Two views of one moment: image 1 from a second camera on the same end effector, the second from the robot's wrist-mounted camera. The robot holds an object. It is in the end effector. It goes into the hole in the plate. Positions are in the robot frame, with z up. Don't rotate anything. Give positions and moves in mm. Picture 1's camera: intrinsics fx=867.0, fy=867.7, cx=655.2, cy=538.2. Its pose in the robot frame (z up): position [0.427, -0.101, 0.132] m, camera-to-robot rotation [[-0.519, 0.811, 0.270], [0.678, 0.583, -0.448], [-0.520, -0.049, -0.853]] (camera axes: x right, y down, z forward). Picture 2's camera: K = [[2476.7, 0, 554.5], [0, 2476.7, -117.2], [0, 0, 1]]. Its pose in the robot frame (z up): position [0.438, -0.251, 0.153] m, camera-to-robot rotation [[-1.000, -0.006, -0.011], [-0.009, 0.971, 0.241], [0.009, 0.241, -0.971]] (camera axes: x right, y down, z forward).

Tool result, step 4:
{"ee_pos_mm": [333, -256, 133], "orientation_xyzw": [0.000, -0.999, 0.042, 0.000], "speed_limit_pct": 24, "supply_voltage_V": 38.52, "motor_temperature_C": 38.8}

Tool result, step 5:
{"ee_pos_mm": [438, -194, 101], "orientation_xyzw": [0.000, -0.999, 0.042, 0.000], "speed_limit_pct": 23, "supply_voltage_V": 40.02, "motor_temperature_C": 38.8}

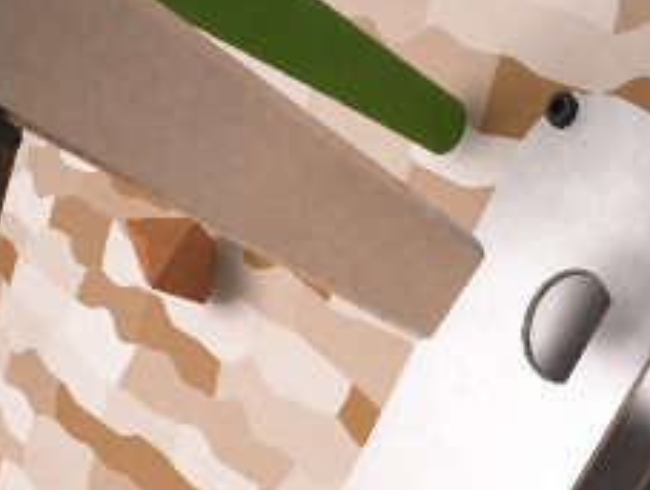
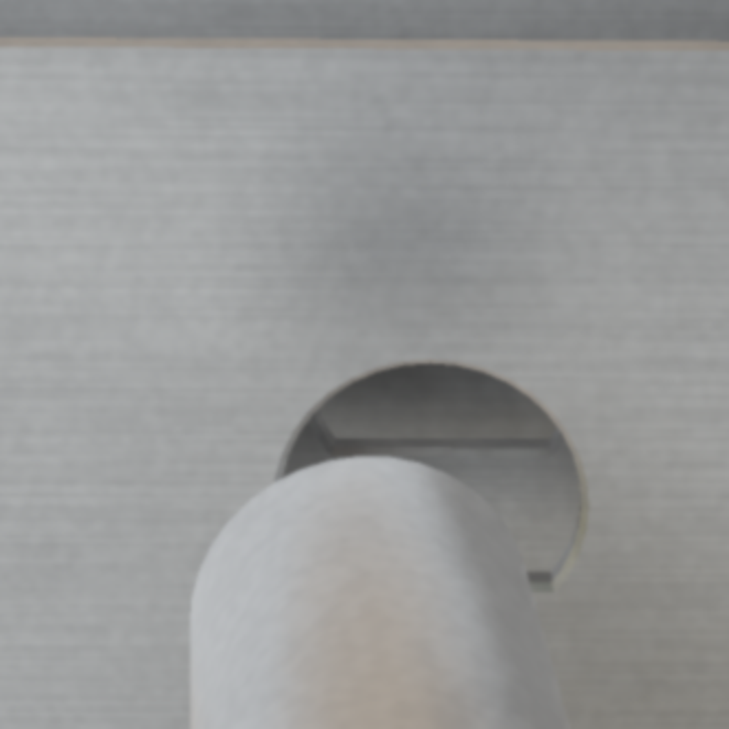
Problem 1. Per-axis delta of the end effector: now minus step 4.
[105, 62, -32]

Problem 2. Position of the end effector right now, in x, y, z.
[438, -194, 101]

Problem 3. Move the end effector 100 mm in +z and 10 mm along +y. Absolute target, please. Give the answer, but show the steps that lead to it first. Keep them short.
Now at [438, -194, 101]
Move by [0, 10, 100]
x: 438 + 0 = 438
y: -194 + 10 = -184
z: 101 + 100 = 201
Final answer: [438, -184, 201]
